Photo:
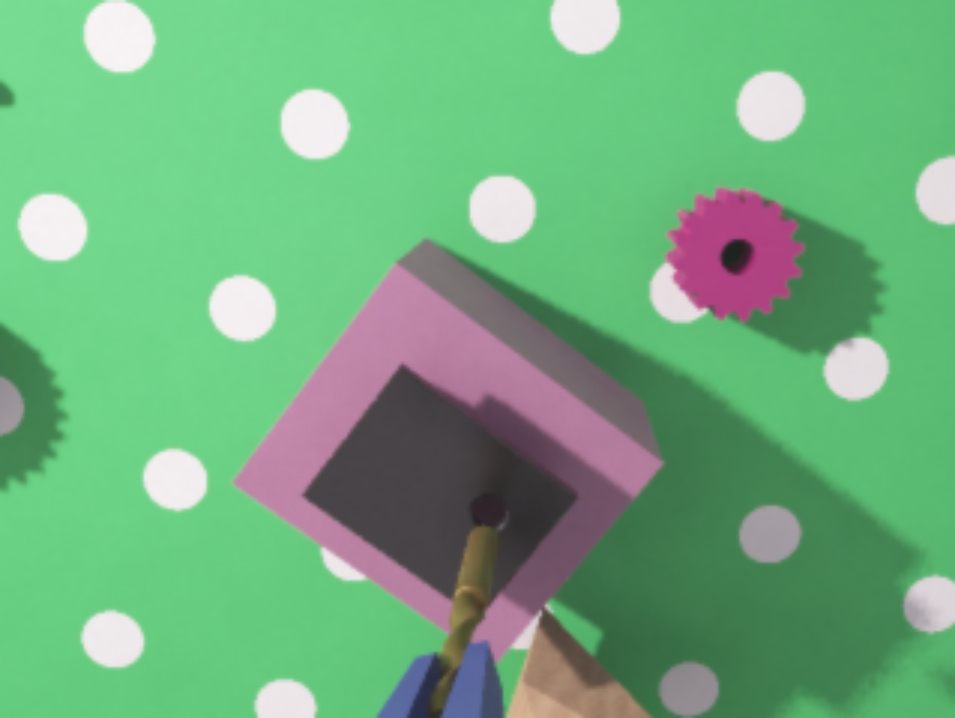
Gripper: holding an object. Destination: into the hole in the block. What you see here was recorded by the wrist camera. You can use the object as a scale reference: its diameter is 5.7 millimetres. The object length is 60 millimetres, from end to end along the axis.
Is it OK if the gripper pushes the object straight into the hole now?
Yes. It's lined up and straight, so guide it straight in.
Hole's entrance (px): (488, 513)
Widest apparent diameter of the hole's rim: 36 px
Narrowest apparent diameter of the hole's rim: 34 px
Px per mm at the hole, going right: 5.0
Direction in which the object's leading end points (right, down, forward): [0.00, -0.22, 0.98]
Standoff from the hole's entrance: 13.2 mm
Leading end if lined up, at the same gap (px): (484, 538)
